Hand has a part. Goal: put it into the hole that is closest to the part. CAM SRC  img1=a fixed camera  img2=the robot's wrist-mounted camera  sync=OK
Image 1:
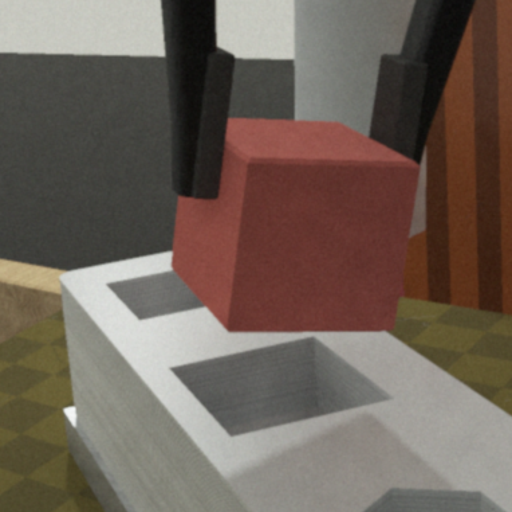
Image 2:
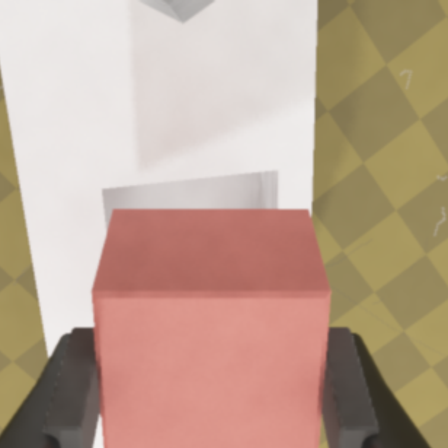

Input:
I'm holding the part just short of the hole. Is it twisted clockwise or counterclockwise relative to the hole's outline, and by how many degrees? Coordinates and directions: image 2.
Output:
Clockwise, 2 degrees.
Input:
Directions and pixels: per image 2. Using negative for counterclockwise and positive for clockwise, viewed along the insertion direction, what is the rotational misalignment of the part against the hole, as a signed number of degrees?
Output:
+2°
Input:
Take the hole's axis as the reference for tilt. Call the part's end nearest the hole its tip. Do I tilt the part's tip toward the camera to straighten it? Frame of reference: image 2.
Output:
Yes.
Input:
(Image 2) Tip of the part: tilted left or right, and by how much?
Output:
Right by 9°
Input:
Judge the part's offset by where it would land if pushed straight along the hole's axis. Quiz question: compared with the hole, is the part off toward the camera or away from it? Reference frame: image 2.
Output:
Toward it
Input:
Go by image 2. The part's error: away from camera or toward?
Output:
Toward the camera.
